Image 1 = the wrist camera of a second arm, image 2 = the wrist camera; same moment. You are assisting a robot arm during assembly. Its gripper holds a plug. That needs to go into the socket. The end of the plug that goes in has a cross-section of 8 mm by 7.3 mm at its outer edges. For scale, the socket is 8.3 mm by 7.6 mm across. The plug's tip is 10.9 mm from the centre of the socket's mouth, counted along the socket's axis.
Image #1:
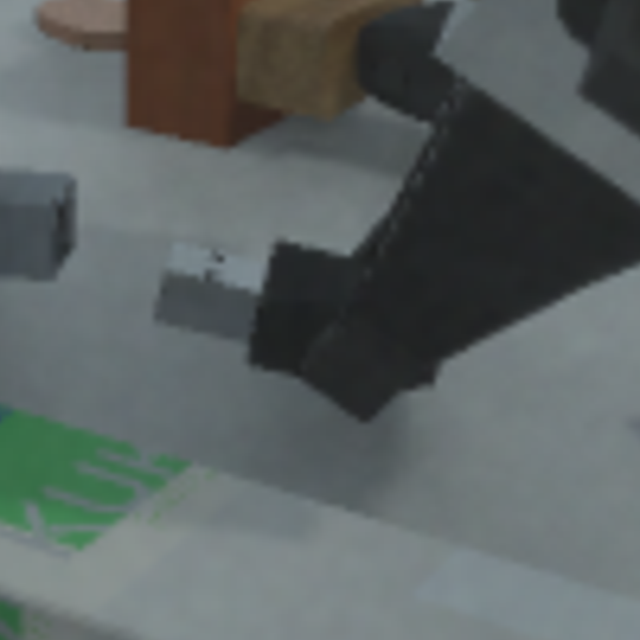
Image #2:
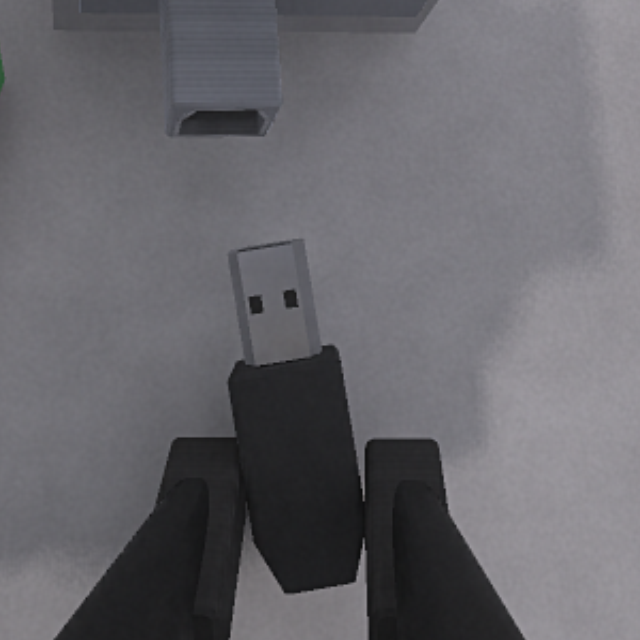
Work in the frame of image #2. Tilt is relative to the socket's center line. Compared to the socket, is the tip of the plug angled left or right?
Left.
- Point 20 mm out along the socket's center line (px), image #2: x=234, y=323
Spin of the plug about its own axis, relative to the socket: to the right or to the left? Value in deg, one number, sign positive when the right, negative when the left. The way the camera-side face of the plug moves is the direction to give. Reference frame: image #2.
-12
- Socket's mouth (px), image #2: x=222, y=122
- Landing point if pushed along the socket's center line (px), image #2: x=258, y=144
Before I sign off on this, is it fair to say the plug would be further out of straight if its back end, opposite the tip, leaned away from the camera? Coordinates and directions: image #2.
Yes
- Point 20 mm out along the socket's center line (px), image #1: x=229, y=243
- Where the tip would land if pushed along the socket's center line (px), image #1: x=76, y=270
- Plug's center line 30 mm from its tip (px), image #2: x=312, y=532
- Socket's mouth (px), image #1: x=64, y=228
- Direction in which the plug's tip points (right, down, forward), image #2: [-0.16, -0.99, 0.03]
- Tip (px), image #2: x=265, y=244
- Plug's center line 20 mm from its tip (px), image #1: x=324, y=317
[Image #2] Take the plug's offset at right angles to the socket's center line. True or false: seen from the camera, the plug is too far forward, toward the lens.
False
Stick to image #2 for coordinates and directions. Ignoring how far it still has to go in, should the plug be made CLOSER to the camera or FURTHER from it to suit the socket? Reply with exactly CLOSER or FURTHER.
CLOSER
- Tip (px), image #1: x=163, y=278
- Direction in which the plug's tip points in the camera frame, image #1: [-0.97, -0.23, 0.05]
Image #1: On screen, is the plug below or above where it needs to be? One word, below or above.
below
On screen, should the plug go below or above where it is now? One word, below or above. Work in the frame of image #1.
above
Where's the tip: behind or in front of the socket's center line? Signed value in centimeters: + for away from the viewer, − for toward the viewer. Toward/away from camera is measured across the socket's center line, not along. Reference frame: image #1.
0.74
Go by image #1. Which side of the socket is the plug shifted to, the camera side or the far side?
The far side, 7.4 mm.
